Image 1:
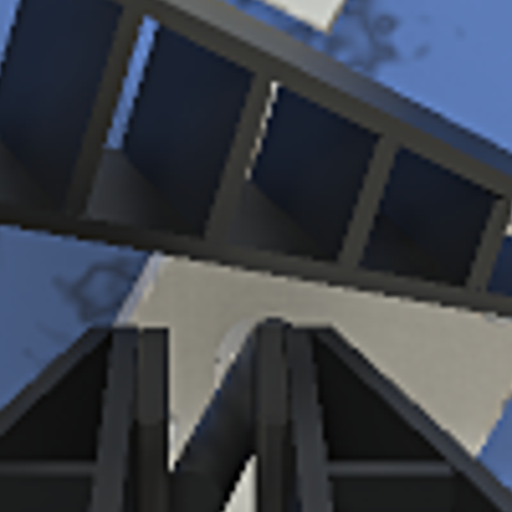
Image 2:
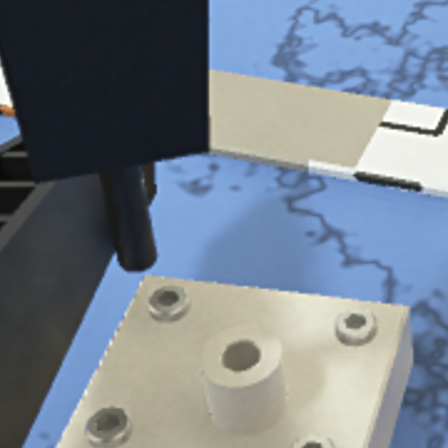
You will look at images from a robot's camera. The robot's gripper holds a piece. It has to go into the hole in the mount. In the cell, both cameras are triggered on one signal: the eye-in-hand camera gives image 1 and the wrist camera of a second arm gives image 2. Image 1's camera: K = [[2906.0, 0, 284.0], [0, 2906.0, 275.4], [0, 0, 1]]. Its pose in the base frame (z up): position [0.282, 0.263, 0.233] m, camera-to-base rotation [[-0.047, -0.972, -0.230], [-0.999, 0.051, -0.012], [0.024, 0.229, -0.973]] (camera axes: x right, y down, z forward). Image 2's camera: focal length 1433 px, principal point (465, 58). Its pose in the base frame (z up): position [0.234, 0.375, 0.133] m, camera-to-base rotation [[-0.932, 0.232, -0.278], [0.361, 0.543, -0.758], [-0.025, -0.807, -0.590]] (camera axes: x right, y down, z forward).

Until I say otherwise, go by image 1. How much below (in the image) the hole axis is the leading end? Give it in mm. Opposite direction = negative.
-8.8

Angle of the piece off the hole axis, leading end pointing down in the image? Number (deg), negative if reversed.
-1

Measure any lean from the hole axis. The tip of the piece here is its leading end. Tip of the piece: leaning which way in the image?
Right

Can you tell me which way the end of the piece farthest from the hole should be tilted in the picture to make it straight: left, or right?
Right
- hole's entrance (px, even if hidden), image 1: (274, 392)
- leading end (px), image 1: (274, 344)
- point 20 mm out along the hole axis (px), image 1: (280, 466)
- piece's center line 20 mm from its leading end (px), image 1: (232, 423)
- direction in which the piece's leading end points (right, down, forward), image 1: [0.13, -0.24, 0.96]
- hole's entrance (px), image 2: (240, 355)
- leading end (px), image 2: (137, 257)
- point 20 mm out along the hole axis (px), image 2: (218, 225)
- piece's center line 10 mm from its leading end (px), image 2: (125, 195)
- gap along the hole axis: 18.6 mm
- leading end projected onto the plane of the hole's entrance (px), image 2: (164, 378)
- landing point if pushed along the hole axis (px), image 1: (269, 285)

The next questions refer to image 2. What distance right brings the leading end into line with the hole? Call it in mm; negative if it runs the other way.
8.7

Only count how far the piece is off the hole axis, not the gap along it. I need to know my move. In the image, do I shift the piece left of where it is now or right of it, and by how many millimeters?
Right of it, 8.7 mm
